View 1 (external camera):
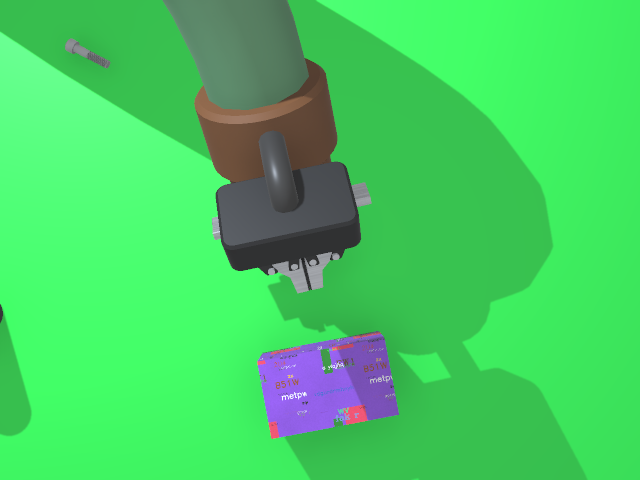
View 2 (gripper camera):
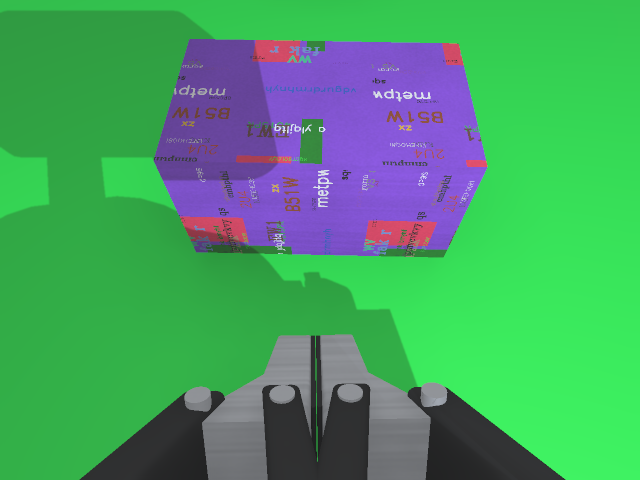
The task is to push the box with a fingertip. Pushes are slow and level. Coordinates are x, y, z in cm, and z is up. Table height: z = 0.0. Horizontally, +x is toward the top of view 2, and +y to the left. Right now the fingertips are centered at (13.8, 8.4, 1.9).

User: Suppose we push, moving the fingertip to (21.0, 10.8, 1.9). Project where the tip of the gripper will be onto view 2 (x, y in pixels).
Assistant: (244, 154)

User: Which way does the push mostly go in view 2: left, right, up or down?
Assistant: up

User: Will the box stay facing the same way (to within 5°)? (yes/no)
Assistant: no
